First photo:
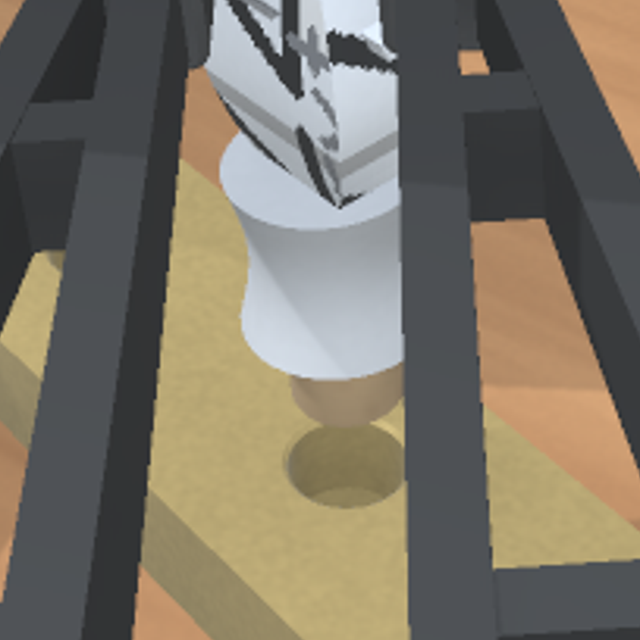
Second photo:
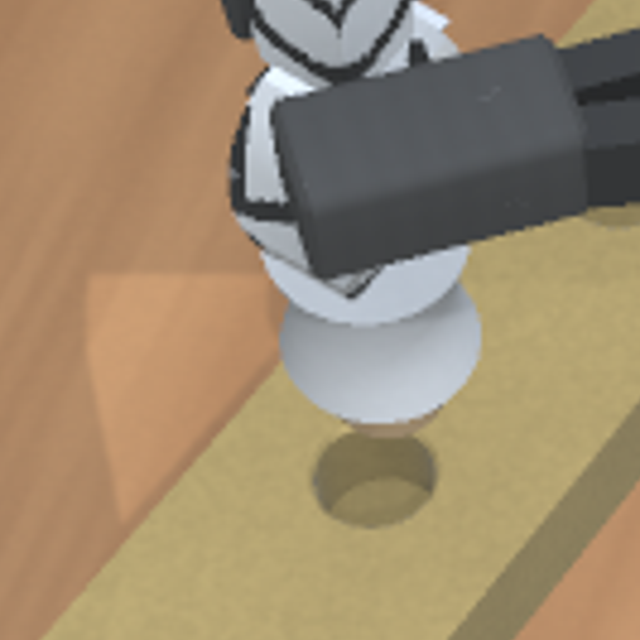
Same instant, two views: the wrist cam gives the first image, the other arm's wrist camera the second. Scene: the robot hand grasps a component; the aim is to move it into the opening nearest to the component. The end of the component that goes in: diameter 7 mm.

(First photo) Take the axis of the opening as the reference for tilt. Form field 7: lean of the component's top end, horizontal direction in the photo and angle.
Left, 4.7°
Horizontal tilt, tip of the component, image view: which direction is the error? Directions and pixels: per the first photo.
Right
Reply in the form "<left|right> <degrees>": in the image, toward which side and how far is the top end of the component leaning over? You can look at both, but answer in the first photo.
left 4.7
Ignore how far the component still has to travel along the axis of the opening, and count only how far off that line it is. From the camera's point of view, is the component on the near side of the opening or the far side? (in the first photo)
The near side.
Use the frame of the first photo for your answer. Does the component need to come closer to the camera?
No.
